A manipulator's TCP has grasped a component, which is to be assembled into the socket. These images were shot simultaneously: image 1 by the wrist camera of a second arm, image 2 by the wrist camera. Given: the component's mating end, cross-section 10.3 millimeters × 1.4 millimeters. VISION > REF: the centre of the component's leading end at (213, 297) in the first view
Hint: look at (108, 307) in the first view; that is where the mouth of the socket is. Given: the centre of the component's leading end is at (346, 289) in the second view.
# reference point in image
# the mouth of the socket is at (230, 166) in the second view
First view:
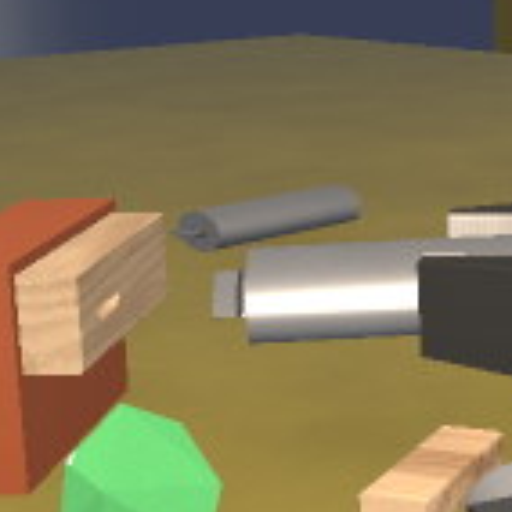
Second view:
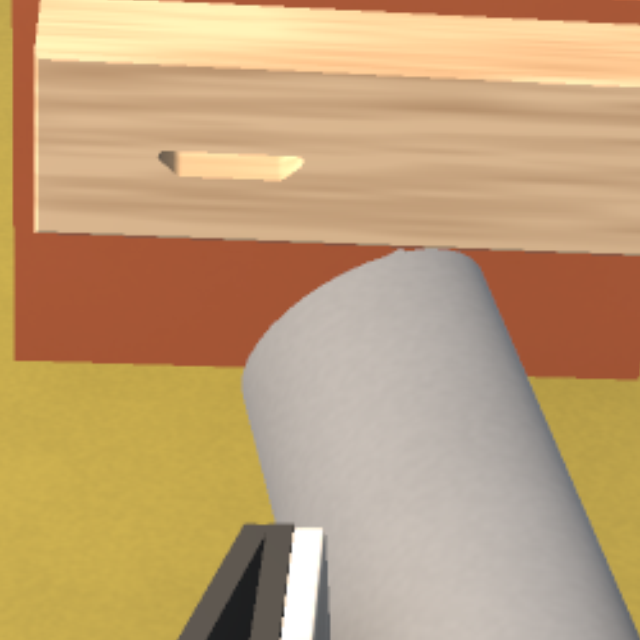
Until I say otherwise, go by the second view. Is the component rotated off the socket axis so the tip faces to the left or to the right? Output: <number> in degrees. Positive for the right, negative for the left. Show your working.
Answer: Tip at (346, 289)
30 mm back along its center line: (437, 556)
If it were straight, that would be at (373, 563)
The difference has a component of 65.0 px to the right
At about 16.22 px/mm, that's 65.0 / 16.22 = 4.0 mm
Its back end leans asin(4.0 / 30) = 8° that way, so its tip points to the left
So: -8
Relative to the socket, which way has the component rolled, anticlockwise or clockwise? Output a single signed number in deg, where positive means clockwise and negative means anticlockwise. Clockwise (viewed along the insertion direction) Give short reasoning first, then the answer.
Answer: Across its tip, its midline runs from (291, 323) to (402, 255)
Matched to the socket, that would run from (281, 292) to (410, 287)
So it's rolled about 35° anticlockwise
So: -35
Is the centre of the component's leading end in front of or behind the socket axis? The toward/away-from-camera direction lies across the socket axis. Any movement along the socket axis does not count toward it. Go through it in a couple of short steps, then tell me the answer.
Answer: The second view: tip at (346, 289), socket at (230, 166)
The first view: tip at (213, 297), socket at (108, 307)
Let g be the gap along the axis, d the offset away from the second view's camera, and s the offset to the right in the second view
s ≈ 8.1 mm
In the second view it looks 9.0 mm out along the axis: 0.52 g + 0.86 d - 0.04 s = 9.0
In the first view it looks 17.4 mm out along the axis: 0.95 g + 0.11 d + 0.28 s = 17.4
Solving: g = 15.8 mm, d = 1.3 mm
So: behind
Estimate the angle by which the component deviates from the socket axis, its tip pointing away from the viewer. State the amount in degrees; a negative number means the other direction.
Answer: 0
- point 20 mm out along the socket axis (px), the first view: (227, 306)
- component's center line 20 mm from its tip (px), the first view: (332, 291)
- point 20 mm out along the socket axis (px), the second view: (234, 314)
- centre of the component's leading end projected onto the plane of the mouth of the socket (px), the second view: (335, 175)
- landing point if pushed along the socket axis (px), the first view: (123, 297)
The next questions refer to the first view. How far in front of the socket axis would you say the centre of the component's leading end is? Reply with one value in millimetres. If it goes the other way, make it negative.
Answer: -8.0
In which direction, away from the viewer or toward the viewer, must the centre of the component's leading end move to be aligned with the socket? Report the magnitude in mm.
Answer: 8.0 mm toward
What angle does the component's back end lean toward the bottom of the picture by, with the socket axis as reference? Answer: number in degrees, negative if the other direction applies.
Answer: -3
